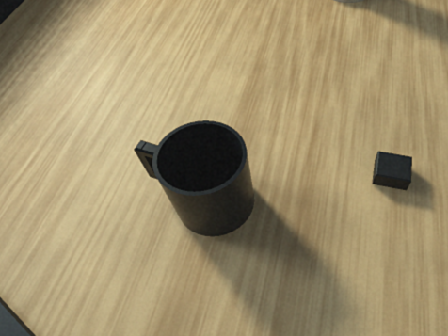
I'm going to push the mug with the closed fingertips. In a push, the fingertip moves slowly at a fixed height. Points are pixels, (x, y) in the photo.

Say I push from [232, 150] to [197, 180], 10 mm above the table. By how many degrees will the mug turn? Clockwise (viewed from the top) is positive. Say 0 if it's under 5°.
-24
